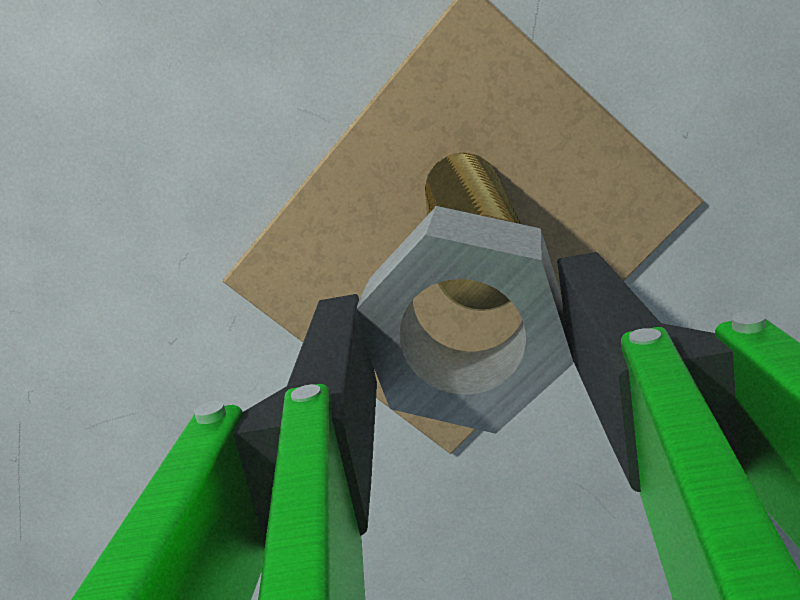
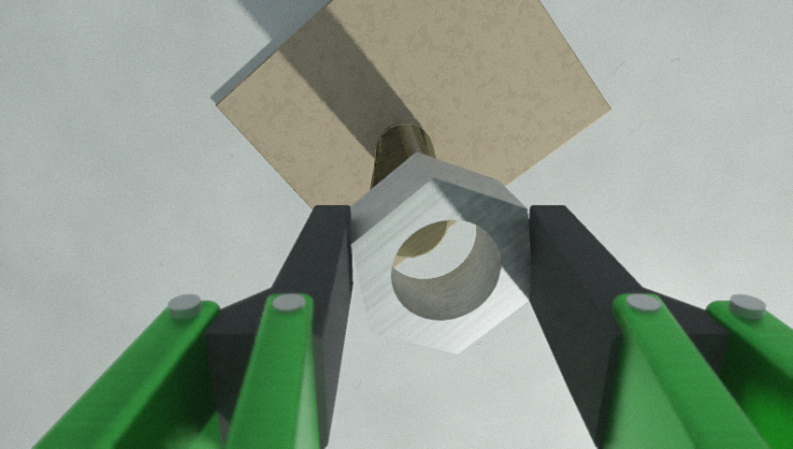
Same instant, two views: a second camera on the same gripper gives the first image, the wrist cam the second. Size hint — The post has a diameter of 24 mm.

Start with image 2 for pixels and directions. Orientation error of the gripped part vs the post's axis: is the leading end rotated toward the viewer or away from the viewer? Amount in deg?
1° toward
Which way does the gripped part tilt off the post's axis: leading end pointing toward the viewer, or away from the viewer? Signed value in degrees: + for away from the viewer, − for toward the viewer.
-1
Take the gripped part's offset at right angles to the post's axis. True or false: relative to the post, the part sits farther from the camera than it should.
False
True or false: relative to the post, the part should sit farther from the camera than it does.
True
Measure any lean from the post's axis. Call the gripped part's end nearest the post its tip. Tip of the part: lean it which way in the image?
Right
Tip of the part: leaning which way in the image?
Left
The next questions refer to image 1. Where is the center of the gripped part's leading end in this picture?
(469, 299)
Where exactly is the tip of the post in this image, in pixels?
(483, 265)
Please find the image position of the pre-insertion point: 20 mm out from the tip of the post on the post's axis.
(492, 295)
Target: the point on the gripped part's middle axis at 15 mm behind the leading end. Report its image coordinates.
(464, 327)
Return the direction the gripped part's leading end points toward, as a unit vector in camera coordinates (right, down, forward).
[0.14, -0.37, 0.92]
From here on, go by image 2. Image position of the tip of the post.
(408, 221)
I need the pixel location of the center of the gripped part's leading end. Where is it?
(428, 235)
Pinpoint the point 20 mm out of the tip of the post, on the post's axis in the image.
(409, 252)
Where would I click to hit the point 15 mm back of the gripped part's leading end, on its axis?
(441, 261)
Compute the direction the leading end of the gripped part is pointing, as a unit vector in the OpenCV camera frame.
[-0.14, -0.38, 0.91]
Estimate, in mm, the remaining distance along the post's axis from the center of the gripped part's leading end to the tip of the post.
14.4 mm
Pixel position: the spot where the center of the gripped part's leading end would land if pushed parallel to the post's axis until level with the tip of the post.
(425, 214)
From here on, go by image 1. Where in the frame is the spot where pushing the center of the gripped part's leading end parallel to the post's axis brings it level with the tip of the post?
(464, 277)
